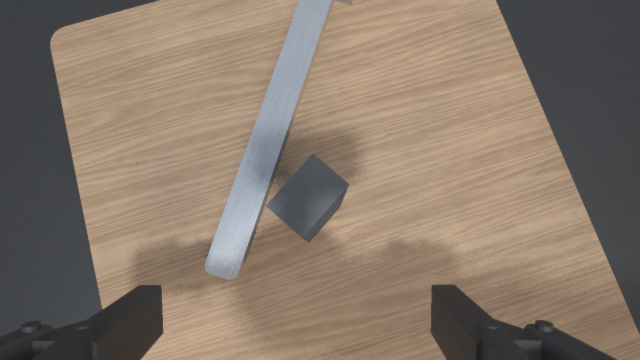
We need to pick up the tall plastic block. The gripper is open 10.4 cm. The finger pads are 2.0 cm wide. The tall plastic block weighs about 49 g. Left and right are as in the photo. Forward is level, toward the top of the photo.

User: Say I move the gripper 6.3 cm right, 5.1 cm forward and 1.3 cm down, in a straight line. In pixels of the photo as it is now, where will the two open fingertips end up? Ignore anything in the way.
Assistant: (324, 185) and (559, 184)

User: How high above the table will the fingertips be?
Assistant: 8.0 cm

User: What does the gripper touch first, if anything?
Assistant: The tall plastic block

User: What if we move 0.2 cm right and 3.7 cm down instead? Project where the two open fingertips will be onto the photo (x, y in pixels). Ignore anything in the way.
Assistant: (197, 298) and (414, 298)
